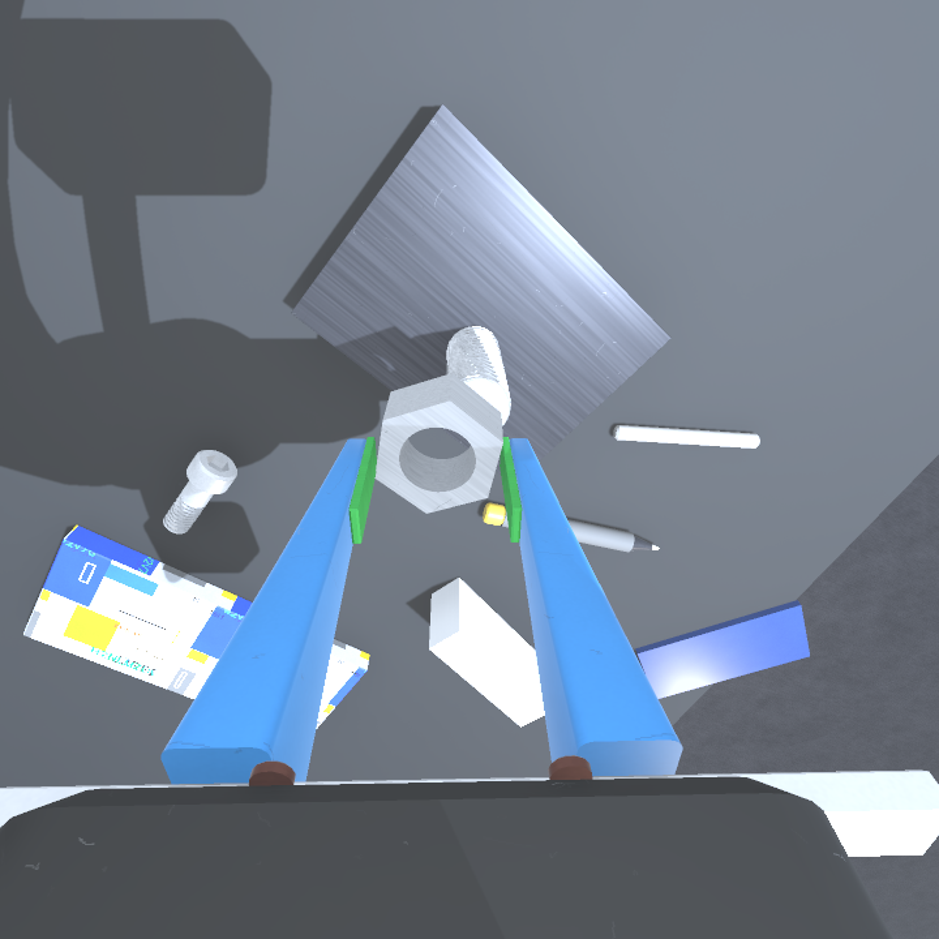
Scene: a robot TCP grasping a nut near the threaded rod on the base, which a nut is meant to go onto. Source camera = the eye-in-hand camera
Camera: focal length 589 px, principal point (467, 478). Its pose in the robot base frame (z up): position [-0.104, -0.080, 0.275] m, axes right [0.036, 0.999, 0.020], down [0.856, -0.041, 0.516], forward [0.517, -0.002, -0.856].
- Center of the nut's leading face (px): (440, 429)
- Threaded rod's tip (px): (478, 408)
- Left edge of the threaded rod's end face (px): (447, 409)
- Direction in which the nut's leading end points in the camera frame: [0.02, -0.57, 0.82]
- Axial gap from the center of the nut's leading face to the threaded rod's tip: 4 mm
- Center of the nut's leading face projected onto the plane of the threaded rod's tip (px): (441, 423)
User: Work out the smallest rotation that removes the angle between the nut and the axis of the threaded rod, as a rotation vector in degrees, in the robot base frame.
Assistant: [-2, -3, 0]
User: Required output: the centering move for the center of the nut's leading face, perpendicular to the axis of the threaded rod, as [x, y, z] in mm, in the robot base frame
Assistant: [-4.2, 11.3, 0.0]
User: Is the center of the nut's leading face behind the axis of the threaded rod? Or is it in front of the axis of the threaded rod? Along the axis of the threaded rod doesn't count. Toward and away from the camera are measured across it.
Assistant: Behind
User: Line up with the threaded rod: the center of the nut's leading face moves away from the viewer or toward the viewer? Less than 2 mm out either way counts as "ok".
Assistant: Toward
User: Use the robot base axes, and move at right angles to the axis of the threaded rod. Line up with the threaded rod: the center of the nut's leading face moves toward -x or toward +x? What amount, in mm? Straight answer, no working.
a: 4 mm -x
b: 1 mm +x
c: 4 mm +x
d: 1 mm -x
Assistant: a
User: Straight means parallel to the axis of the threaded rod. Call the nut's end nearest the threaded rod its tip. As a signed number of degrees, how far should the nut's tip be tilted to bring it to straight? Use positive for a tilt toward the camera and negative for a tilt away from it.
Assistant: -4°
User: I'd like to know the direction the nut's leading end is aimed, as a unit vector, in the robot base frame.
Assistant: [-0.06, 0.04, -1.00]
